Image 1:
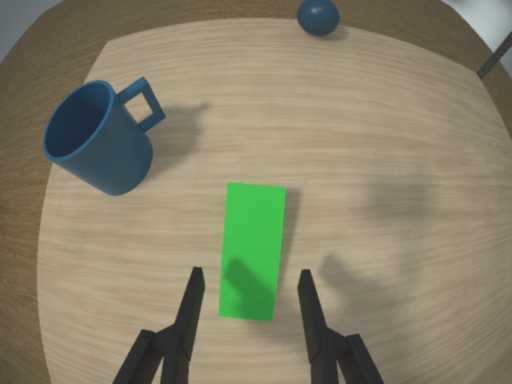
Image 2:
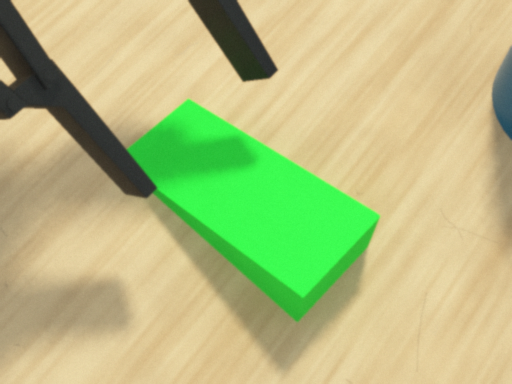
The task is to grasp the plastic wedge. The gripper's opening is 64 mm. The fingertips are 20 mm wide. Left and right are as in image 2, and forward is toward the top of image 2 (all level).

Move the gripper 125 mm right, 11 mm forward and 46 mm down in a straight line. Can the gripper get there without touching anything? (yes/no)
no
